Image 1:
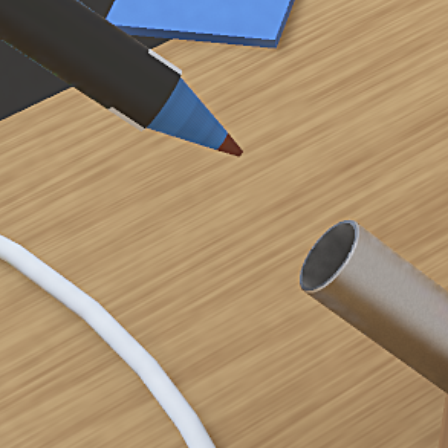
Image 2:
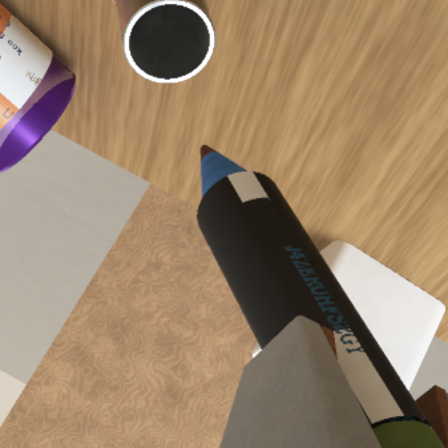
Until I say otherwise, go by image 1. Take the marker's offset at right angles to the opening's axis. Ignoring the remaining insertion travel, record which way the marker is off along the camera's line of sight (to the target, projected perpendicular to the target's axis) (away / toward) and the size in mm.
Away, 5 mm
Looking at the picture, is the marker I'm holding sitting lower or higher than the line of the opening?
higher
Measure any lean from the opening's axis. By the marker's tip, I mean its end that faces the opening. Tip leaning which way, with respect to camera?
Toward the camera.
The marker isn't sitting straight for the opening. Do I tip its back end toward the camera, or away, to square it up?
Toward
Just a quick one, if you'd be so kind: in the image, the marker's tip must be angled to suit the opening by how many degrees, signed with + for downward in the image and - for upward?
+3.1°
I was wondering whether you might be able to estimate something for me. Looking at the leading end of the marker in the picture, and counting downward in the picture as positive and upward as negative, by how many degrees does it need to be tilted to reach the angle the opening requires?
+3.1°
